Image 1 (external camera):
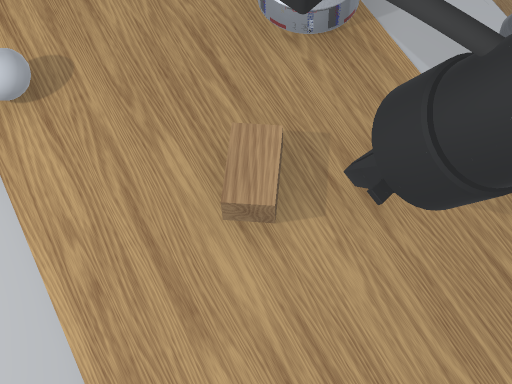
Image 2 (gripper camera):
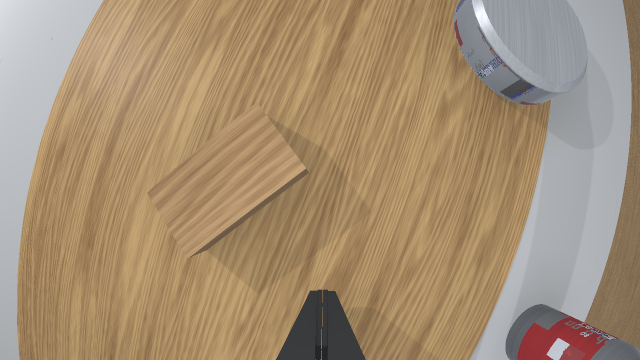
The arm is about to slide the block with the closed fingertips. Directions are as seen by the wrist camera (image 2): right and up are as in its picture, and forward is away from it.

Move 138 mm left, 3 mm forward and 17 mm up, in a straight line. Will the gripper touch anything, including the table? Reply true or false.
false
